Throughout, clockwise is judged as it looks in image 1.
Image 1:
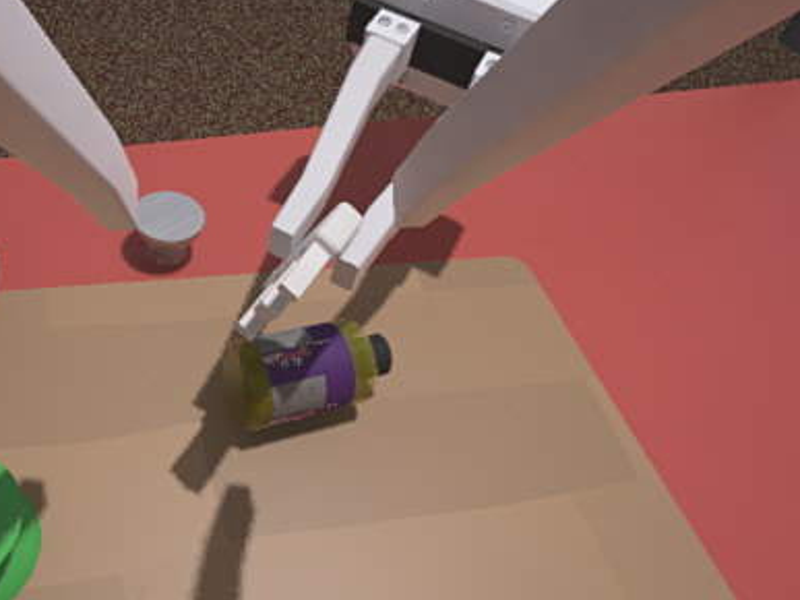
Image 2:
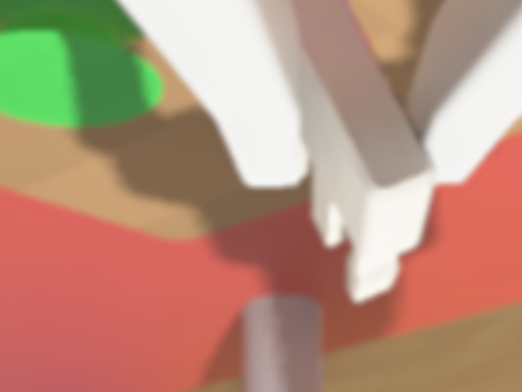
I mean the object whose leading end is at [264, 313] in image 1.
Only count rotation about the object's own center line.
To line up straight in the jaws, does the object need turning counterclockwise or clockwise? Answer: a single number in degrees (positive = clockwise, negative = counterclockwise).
-23.1
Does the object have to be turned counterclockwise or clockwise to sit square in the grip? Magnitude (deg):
Counterclockwise, 23.1 degrees
